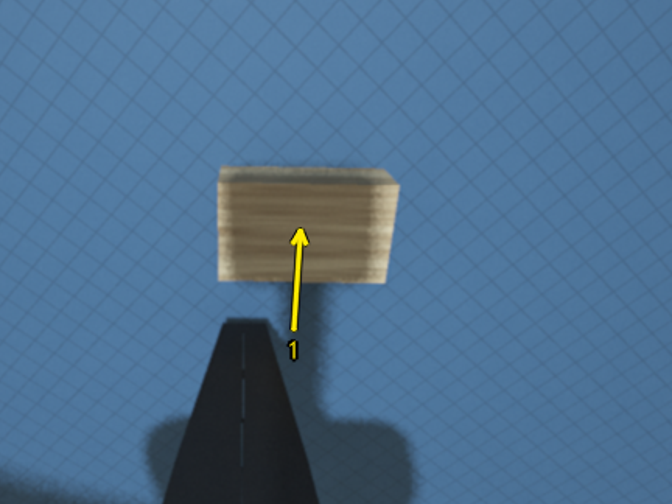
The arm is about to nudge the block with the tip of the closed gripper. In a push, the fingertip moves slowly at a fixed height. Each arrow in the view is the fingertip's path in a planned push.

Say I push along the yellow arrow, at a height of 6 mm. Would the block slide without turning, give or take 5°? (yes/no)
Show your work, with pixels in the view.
The push goes from (293, 329) to (300, 230).
In the view, it goes mostly up.
The center of mass is at (301, 224).
The push's line passes through the center of mass.
Pushing up, through the center of mass, slides it with almost no turn.
Answer: yes
